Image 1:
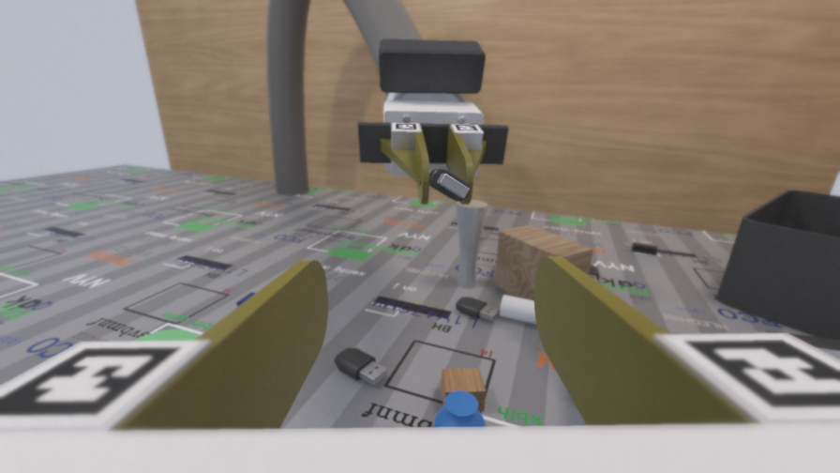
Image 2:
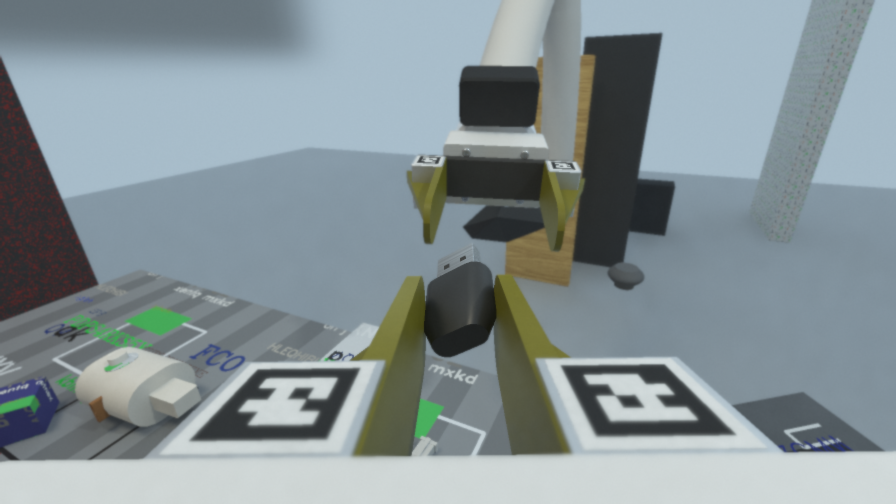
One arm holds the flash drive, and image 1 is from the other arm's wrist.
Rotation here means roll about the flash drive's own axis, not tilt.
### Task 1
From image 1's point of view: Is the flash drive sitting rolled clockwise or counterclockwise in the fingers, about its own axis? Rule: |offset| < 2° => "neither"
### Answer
Clockwise

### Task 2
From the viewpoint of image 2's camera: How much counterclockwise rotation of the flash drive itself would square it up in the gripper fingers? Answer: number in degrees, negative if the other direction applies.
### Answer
-31.1

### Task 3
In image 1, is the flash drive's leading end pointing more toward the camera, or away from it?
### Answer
Toward
